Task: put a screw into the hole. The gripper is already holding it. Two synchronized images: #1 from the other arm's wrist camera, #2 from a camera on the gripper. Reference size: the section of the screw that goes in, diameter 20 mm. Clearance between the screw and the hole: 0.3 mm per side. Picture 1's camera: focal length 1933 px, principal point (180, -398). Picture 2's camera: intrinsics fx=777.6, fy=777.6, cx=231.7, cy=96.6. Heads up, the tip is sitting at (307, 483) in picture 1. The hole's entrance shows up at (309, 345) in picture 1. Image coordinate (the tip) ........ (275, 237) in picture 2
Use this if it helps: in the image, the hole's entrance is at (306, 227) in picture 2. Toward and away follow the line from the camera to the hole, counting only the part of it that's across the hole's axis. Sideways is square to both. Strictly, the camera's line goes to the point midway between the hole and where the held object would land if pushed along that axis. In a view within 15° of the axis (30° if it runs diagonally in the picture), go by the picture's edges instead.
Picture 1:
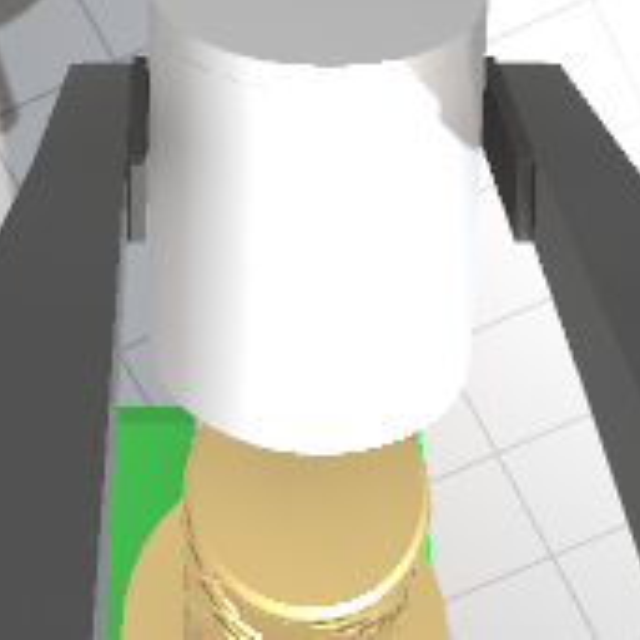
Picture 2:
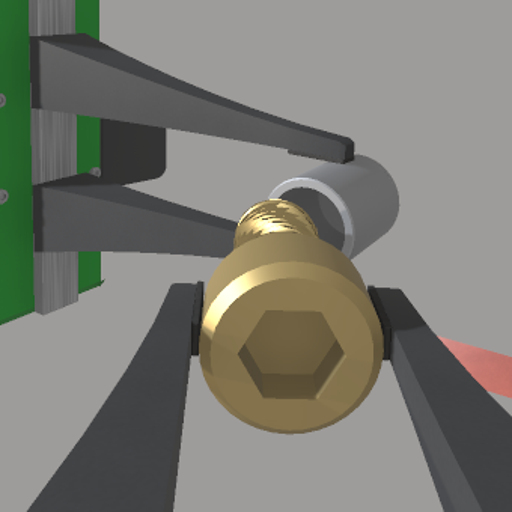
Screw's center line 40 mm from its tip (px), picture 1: (286, 629)
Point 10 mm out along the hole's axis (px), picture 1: (306, 451)
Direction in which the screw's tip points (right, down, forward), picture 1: [0.00, -0.68, -0.74]
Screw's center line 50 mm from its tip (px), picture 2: (289, 335)
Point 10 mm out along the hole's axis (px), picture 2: (287, 239)
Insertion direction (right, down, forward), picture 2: [0.52, -0.12, 0.84]
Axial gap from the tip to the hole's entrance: 10.4 mm
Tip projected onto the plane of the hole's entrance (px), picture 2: (295, 226)
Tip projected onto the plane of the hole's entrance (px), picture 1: (310, 370)
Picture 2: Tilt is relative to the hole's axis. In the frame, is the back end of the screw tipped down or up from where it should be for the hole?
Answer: down
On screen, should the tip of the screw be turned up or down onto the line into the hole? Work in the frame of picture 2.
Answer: down
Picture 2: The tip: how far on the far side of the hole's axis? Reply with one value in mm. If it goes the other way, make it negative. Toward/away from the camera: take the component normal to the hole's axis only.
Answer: 2.5
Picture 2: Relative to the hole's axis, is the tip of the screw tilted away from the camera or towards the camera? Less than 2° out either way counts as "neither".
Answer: Away
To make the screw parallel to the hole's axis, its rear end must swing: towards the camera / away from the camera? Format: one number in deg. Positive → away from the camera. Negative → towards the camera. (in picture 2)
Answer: 26
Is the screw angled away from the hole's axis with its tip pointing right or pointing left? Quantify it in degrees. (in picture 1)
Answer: Right, 2°
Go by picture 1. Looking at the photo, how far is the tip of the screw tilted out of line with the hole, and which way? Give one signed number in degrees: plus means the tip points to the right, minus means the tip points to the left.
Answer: 2°
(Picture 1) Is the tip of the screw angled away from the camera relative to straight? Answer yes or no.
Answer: no
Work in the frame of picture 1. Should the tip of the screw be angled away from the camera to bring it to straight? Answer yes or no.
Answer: yes
